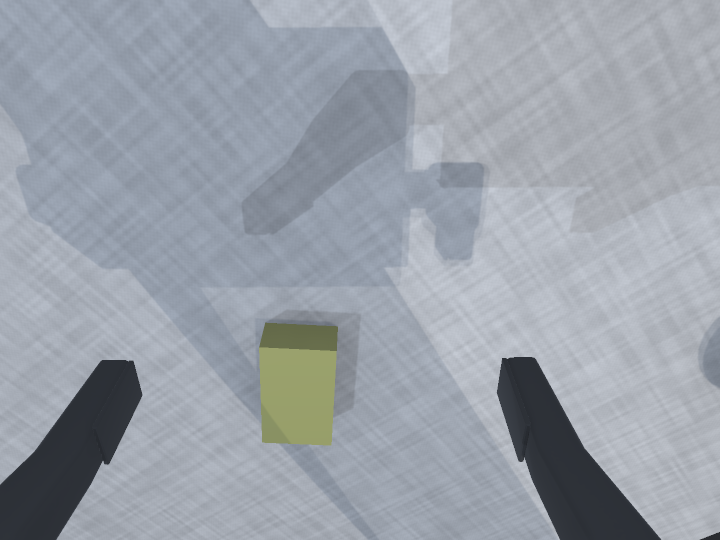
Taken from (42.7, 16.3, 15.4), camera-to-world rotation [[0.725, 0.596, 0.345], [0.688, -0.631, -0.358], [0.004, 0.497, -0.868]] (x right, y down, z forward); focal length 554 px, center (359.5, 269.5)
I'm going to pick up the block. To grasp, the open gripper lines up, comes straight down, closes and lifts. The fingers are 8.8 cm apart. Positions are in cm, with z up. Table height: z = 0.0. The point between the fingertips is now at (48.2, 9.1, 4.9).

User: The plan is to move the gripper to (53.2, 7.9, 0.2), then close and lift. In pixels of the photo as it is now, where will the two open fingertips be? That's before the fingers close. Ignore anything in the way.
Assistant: (285, 382) and (532, 380)

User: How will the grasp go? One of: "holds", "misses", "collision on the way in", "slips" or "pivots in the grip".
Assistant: collision on the way in

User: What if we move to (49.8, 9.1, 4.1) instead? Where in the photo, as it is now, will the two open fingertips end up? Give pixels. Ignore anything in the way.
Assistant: (199, 387) and (529, 385)

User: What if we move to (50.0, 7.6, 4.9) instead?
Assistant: (164, 446) and (496, 444)
